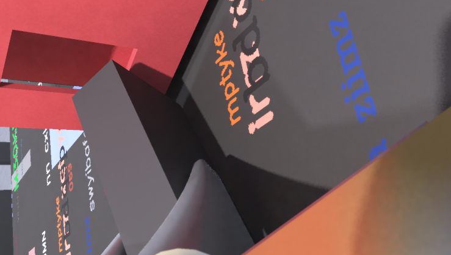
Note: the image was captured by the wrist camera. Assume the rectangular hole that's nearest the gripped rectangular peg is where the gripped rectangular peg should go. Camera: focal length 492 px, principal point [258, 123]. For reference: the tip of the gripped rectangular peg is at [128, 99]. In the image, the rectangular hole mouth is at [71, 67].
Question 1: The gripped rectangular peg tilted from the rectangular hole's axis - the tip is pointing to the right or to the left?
Left
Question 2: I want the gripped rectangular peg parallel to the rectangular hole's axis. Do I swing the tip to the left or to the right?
Right
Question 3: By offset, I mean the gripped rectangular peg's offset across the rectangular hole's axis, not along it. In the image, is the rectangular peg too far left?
No
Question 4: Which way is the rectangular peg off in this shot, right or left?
It's off to the right.
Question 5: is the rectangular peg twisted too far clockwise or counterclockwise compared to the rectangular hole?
clockwise
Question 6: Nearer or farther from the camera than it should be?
farther
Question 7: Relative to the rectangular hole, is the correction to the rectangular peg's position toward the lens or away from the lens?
Toward the lens
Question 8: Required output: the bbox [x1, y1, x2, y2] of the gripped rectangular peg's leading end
[76, 61, 174, 131]
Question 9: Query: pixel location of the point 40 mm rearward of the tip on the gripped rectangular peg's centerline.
[166, 181]
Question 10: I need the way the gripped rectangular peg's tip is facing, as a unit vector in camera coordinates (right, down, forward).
[-0.45, -0.66, 0.60]
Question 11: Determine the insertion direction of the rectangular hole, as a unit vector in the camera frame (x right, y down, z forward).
[-0.42, -0.68, 0.60]
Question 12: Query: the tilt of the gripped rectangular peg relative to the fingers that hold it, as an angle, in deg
38°
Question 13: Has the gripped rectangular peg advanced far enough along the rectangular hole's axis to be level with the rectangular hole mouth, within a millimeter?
No
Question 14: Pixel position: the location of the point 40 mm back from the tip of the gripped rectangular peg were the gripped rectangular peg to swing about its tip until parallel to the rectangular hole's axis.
[162, 183]
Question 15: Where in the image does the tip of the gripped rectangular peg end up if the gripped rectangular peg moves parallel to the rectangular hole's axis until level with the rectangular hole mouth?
[123, 86]
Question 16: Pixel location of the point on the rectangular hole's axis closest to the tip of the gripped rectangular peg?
[75, 80]
